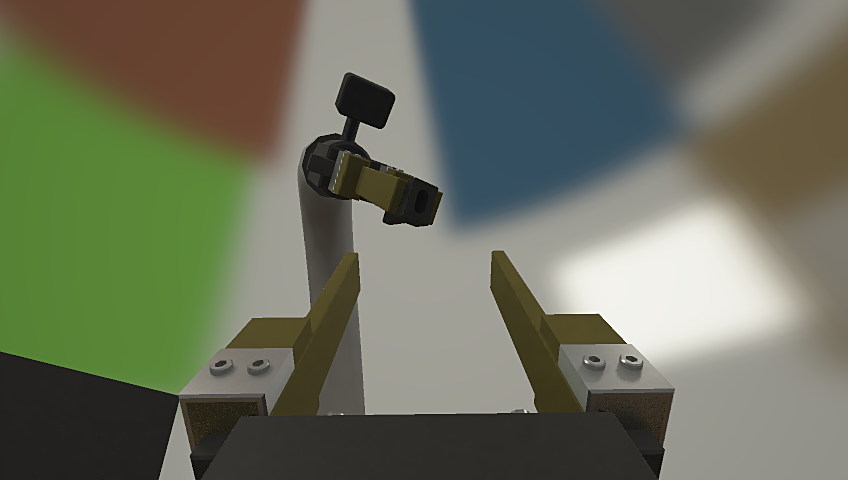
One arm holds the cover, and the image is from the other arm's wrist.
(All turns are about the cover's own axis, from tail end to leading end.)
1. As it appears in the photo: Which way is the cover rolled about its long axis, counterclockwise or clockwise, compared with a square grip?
Clockwise
